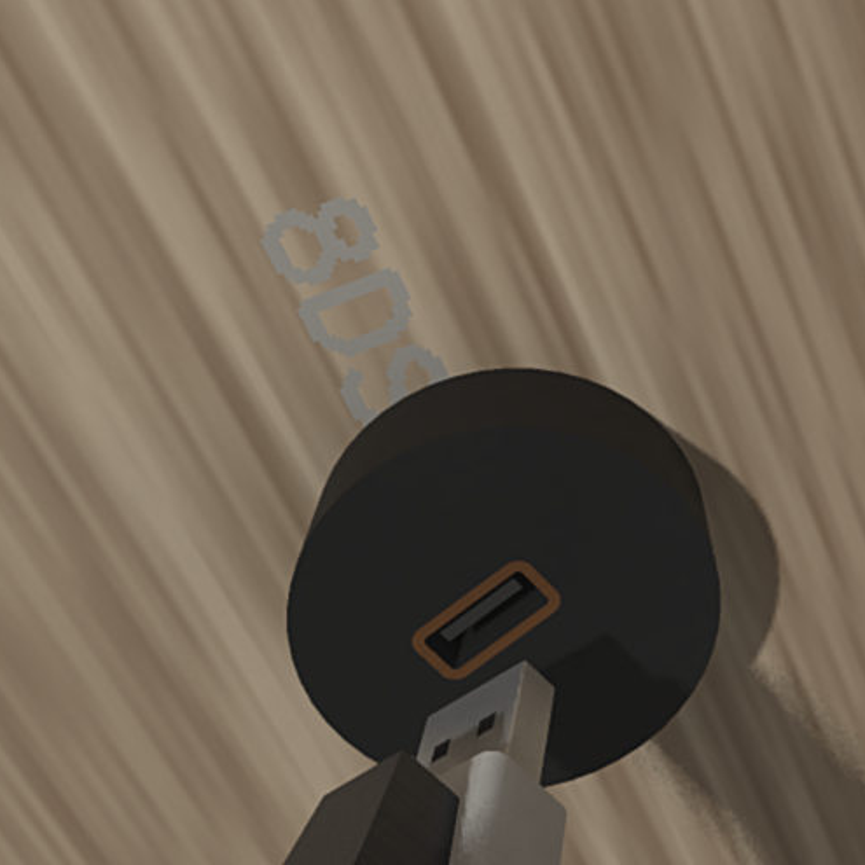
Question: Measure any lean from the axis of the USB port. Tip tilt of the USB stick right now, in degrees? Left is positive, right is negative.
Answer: -6°
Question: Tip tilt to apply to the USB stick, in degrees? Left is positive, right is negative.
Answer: +6°
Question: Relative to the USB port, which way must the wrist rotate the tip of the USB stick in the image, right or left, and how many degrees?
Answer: Left, 6 degrees
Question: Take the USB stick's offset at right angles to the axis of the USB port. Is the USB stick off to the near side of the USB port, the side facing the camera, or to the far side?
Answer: far
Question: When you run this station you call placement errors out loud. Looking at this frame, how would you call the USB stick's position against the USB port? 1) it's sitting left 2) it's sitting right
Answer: 2
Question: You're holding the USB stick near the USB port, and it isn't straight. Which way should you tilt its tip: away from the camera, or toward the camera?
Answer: away
